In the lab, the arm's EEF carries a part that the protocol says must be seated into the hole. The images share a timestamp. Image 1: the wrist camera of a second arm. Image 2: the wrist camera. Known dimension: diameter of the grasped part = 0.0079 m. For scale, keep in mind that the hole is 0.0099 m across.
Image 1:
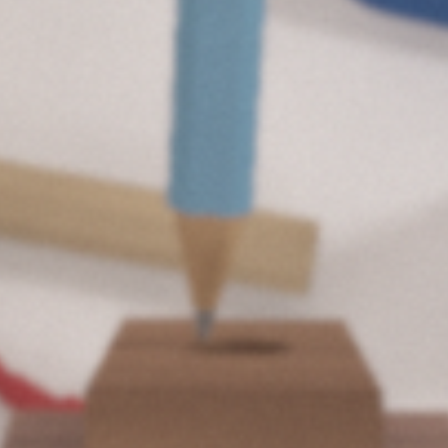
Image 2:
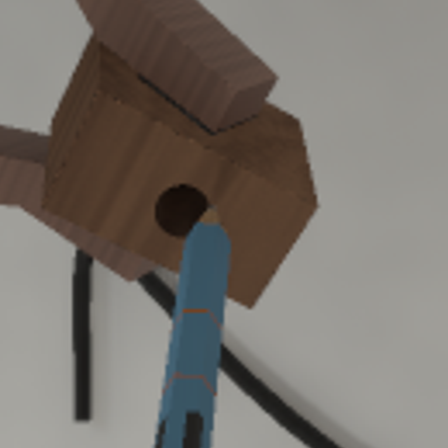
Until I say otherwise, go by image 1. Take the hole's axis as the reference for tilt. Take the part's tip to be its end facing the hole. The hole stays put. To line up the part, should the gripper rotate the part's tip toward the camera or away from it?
Rotate the tip 4.8° toward the camera.
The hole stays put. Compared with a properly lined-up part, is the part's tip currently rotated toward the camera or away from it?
The tip is rotated 4.8° away from the camera.
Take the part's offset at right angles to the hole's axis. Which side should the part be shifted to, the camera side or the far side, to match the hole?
The camera side, 4.1 mm.
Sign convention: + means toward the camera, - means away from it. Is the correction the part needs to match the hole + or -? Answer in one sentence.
The correction is +.
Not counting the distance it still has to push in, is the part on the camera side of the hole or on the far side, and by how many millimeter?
On the far side, 4.1 mm.
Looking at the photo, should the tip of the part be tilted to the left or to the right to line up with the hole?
To the right.
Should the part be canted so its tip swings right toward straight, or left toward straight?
Right
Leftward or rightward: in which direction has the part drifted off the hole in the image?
Leftward
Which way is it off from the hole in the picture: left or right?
Left
